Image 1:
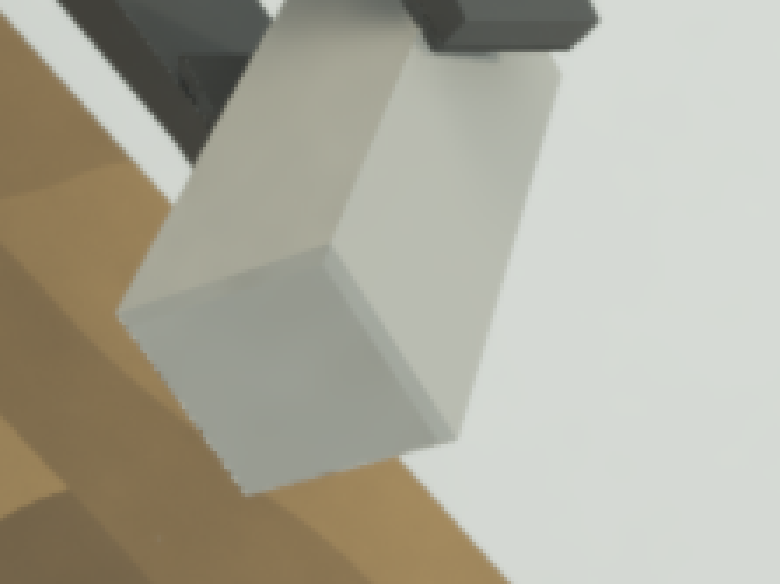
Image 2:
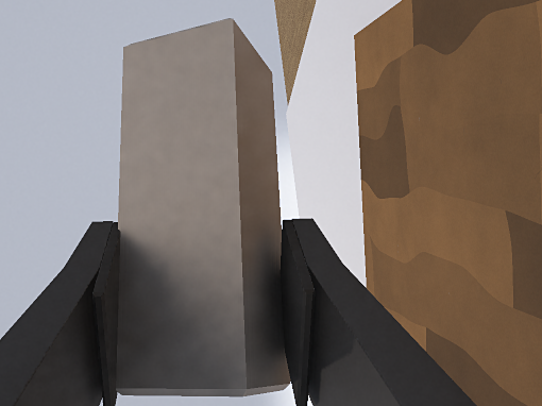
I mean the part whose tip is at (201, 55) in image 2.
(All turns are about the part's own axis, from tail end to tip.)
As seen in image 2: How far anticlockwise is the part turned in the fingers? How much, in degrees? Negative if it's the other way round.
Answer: 24.0
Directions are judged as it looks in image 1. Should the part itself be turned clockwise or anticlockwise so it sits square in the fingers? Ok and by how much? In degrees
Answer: anticlockwise, 24.0°
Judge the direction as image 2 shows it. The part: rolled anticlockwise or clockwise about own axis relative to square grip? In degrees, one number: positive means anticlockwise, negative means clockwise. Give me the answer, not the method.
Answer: 24.0
